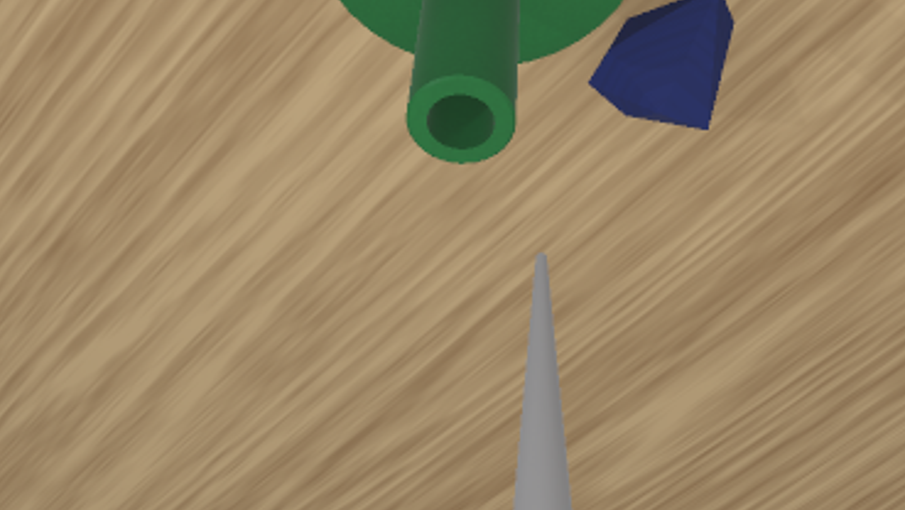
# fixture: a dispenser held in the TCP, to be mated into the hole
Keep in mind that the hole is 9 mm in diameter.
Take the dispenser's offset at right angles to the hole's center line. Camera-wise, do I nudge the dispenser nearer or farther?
nearer

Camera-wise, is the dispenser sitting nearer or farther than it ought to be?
farther

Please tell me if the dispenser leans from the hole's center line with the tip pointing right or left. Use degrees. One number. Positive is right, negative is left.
0

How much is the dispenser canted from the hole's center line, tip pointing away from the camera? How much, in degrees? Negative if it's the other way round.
0

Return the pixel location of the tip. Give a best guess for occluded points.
(541, 257)

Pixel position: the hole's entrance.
(460, 122)

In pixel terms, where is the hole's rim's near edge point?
(461, 94)

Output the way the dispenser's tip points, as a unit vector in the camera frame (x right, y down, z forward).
[-0.01, -0.54, 0.84]

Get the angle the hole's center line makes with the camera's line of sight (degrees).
37 degrees

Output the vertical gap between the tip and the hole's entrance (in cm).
1.12 cm

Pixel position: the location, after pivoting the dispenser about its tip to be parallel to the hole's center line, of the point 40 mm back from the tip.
(540, 497)

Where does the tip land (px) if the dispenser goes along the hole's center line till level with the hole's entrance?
(541, 202)

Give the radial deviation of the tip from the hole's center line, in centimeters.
1.73 cm
